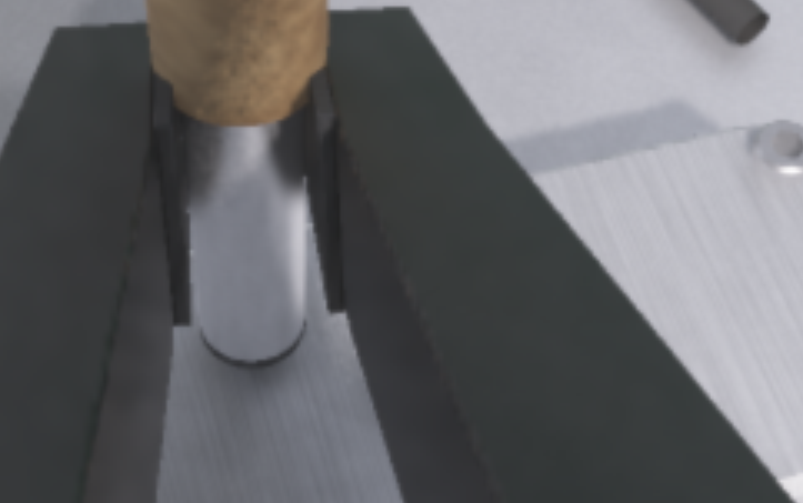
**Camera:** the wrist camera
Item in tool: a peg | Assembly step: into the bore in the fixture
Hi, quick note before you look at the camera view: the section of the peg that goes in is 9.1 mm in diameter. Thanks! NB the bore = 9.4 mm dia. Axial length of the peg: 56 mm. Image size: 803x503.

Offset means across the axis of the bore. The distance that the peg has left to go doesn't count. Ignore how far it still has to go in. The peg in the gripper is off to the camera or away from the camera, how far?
To the camera, 1 mm.
